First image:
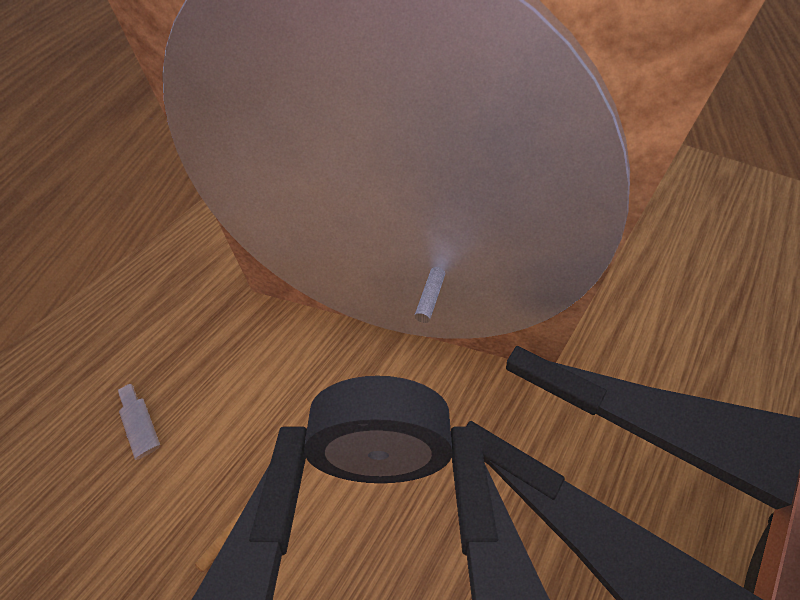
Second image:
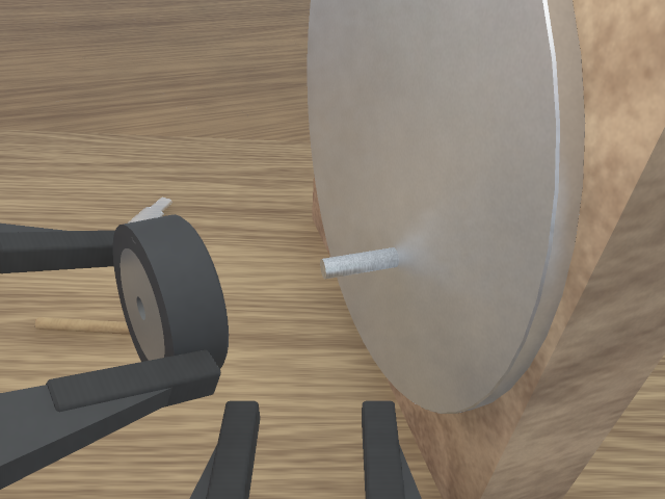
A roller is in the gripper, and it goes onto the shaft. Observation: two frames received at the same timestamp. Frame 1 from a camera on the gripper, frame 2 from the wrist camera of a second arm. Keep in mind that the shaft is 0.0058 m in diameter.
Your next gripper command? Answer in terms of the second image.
Tilt the roller's tail end 6.3° toward the top of the picture and 18.5° further from the camera, pivoting on its leading end. Move the roller 0.9 mm toward the top of the picture and 5.8 mm nearer to the camera. Then guide it straight on.

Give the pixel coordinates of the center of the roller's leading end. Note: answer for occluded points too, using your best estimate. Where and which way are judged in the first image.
(379, 412)

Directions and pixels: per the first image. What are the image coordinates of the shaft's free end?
(422, 318)

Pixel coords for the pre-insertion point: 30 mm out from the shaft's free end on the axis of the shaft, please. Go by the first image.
(395, 393)

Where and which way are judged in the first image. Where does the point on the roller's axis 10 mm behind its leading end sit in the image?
(378, 442)

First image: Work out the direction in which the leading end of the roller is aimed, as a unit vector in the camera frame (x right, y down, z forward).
[0.00, -0.73, 0.68]

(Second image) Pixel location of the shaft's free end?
(323, 269)

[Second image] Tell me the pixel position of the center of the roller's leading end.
(193, 293)

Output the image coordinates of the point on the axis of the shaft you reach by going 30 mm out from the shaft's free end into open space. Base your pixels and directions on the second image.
(214, 286)

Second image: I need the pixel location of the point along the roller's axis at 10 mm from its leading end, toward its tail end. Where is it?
(156, 303)

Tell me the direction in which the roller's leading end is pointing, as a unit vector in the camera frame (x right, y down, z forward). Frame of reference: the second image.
[0.80, -0.22, 0.56]

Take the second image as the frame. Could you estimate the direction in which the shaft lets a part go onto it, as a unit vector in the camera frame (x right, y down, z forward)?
[0.95, -0.15, 0.27]

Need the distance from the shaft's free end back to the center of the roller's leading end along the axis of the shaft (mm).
35.8

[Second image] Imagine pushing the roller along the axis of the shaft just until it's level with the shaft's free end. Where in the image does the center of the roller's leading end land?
(318, 272)

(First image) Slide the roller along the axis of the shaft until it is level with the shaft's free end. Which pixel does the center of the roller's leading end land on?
(412, 322)

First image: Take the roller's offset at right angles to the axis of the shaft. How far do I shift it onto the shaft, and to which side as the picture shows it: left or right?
2.8 mm to the right

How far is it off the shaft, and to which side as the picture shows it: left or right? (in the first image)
2.8 mm to the left
